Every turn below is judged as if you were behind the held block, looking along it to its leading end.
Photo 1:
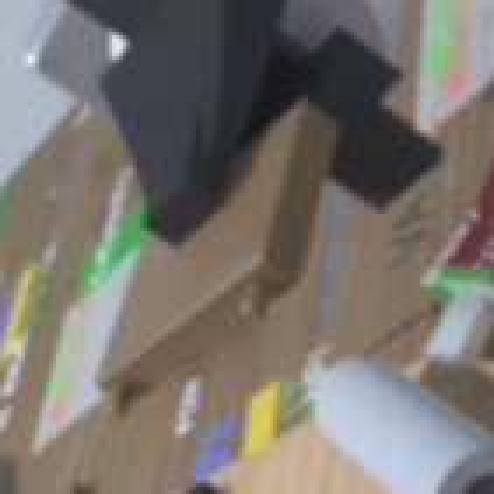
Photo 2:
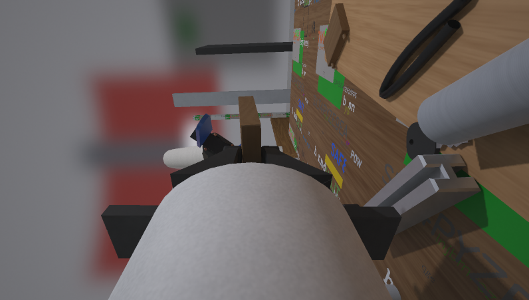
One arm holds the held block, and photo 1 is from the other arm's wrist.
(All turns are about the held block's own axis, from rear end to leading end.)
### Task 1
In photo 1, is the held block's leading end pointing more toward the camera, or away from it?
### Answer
toward
